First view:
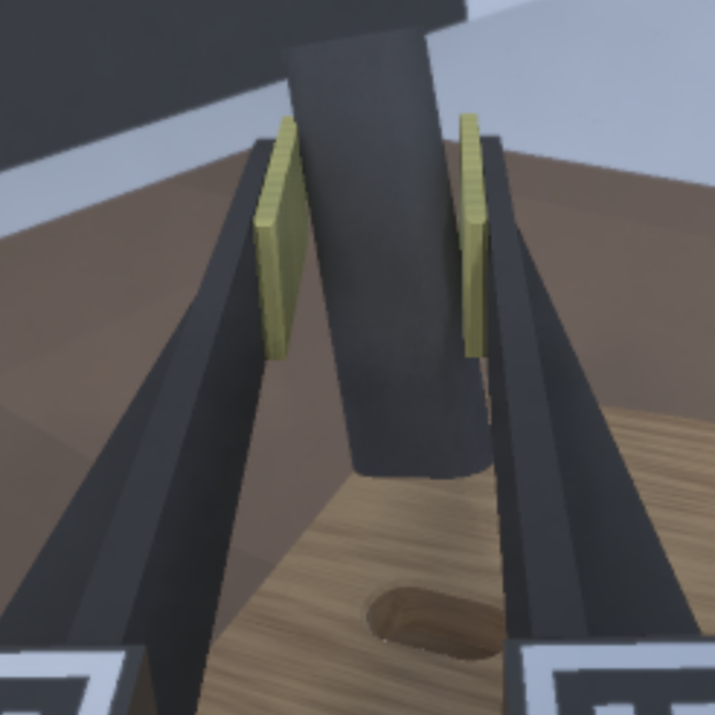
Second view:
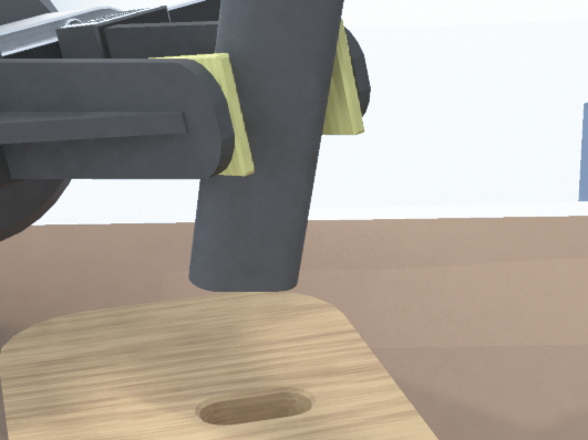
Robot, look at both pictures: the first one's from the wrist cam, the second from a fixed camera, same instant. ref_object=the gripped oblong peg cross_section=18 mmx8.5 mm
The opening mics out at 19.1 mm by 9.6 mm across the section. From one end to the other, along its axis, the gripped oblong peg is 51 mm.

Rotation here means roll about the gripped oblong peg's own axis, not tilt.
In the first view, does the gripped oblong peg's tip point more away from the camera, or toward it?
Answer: Away
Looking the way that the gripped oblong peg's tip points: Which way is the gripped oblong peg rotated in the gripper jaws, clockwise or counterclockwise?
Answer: Clockwise
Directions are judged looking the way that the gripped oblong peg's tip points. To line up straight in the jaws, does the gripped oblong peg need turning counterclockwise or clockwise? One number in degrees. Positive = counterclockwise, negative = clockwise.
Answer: 23.8
